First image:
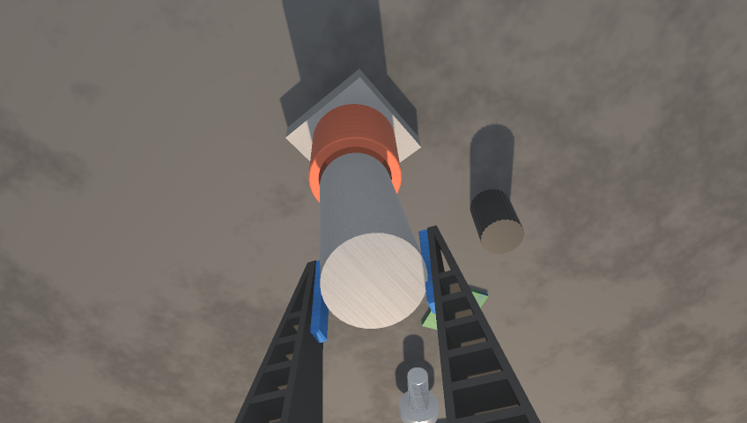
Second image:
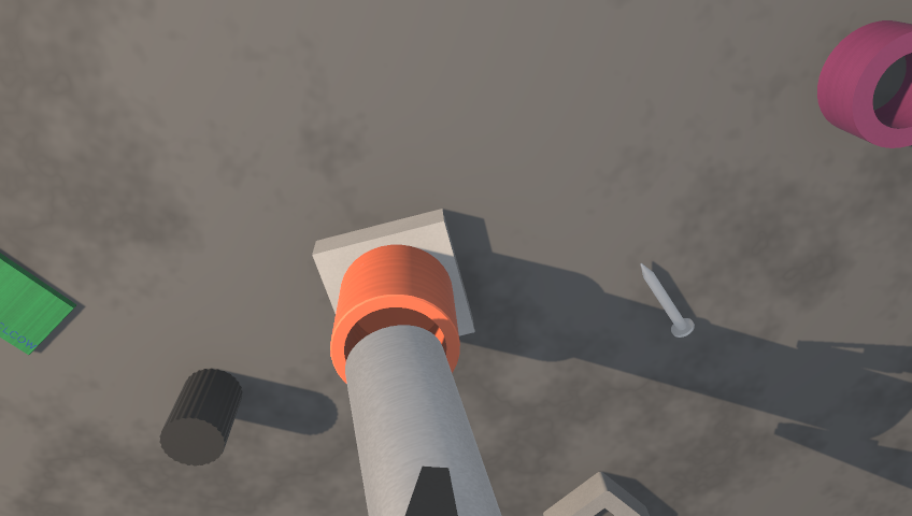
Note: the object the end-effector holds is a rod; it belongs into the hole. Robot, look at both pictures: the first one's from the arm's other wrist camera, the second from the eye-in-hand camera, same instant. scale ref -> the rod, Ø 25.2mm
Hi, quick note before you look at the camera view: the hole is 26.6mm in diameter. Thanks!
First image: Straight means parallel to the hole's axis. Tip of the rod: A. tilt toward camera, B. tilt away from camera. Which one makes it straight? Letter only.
A

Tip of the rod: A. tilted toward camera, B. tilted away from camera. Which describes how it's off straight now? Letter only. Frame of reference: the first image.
B

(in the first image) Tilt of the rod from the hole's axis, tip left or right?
left

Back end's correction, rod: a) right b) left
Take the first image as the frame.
b
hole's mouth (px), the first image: (355, 179)
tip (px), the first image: (355, 187)
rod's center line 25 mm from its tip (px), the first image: (360, 213)
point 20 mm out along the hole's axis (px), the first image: (356, 210)
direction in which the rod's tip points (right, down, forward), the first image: [-0.10, -0.35, 0.93]
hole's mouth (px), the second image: (395, 351)
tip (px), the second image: (395, 363)
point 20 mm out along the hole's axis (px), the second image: (394, 401)
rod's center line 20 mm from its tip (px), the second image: (410, 424)
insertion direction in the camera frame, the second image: [-0.08, -0.44, 0.89]
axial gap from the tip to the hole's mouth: 5 mm
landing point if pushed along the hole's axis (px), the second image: (395, 351)
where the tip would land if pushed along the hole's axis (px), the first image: (355, 179)
